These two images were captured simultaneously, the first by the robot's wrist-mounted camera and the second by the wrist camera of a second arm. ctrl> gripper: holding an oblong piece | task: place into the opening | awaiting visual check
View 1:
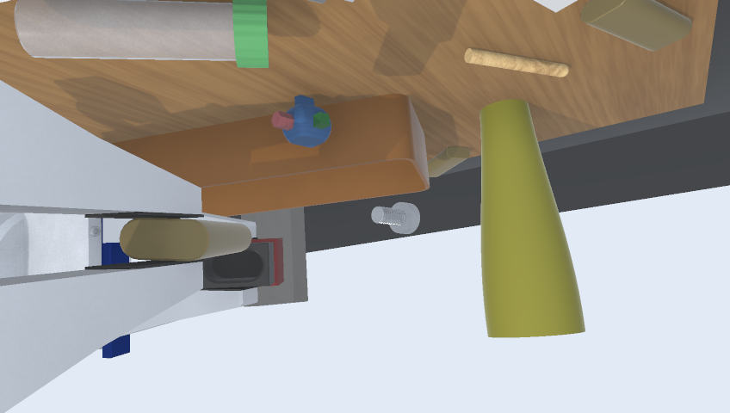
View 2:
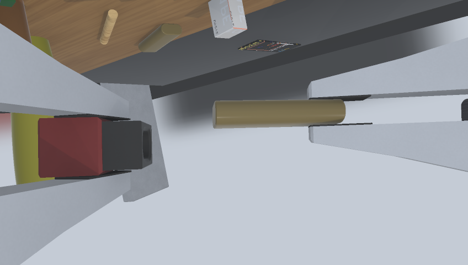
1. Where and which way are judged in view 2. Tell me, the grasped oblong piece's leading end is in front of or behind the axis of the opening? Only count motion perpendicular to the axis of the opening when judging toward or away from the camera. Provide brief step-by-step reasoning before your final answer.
View 2: tip at (213, 115), opening at (147, 144)
View 1: tip at (221, 237), opening at (233, 265)
Let g be the gap along the axis, d the offset away from view 2's camera, and s the offset downward in view 2
s ≈ -11.9 mm
In view 2 it looks 28.3 mm out along the axis: 0.99 g + 0.14 d + 0.01 s = 28.3
In view 1 it looks 1.4 mm out along the axis: 0.23 g - 0.95 d + 0.19 s = 1.4
Solving: g = 28.3 mm, d = 3.0 mm
Answer: behind
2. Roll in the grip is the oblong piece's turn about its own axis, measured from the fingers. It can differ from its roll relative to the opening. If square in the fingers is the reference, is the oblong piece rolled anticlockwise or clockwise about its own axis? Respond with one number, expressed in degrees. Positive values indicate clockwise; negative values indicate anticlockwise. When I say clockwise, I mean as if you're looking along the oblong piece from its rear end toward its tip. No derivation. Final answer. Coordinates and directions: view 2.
4
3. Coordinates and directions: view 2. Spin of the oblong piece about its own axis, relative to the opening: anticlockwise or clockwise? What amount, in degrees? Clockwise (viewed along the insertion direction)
clockwise, 4°
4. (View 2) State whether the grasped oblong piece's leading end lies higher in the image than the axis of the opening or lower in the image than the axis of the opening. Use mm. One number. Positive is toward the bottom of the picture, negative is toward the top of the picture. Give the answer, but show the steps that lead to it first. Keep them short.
Tip at (213, 115), opening at (147, 144)
Gap along the axis ≈ 28.2 mm
Pushed straight in, it lands at (147, 116)
Its miss has a component of 28.1 px toward the top of the picture
Scale that way ≈ 2.37 px/mm
Offset = 28.1 / 2.37 = 11.9 mm
Answer: -11.9
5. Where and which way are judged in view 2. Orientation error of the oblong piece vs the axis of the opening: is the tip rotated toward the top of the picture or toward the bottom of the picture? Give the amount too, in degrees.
0°
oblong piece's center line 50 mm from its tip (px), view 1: (172, 239)
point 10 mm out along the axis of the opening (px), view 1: (227, 267)
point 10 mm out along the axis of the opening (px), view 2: (171, 143)
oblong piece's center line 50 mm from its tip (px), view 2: (322, 113)
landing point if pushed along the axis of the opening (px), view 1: (238, 236)
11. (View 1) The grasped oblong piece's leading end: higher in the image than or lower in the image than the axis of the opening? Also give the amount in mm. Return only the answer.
higher, 12.0 mm
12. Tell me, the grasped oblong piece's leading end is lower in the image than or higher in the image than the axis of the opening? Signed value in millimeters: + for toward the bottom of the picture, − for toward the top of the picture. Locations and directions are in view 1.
-12.0
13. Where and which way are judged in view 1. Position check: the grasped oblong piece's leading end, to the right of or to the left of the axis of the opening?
right
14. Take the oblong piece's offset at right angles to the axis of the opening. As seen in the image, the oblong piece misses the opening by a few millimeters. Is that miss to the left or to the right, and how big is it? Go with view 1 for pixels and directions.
To the right, 2.0 mm
